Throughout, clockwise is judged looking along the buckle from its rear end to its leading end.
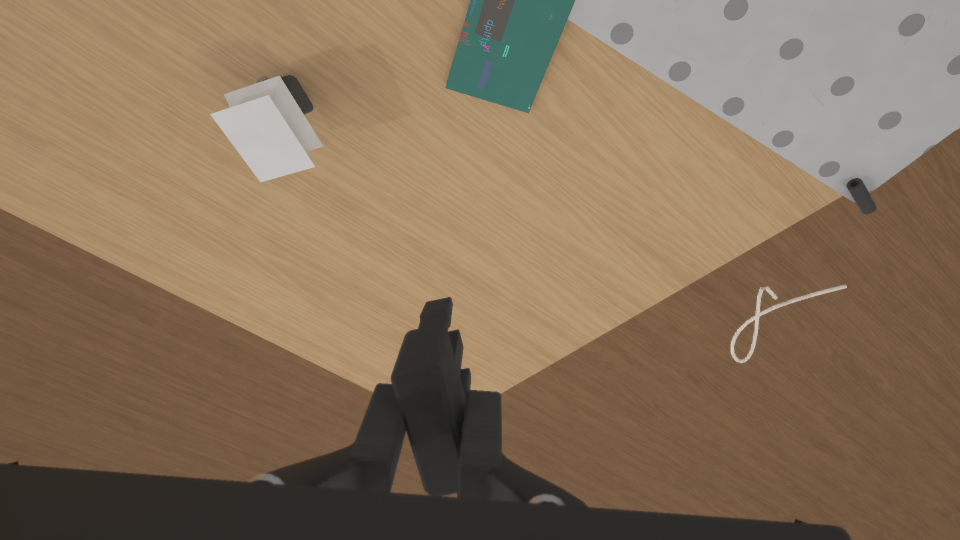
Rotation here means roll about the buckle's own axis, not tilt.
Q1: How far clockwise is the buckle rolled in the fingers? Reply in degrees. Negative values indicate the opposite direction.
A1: -17
